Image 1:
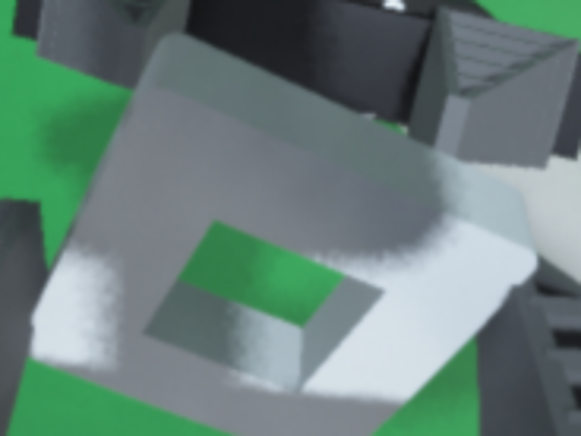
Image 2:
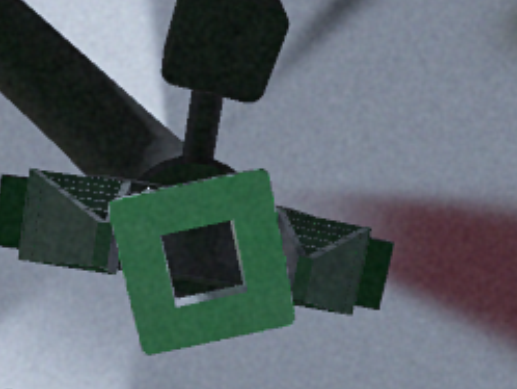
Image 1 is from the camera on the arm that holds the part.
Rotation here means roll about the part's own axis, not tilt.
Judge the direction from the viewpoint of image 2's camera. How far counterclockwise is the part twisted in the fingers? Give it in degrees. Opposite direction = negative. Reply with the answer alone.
22
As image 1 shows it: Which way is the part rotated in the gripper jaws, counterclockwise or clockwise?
Clockwise
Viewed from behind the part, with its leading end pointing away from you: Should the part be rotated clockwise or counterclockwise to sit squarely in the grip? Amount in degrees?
22° counterclockwise
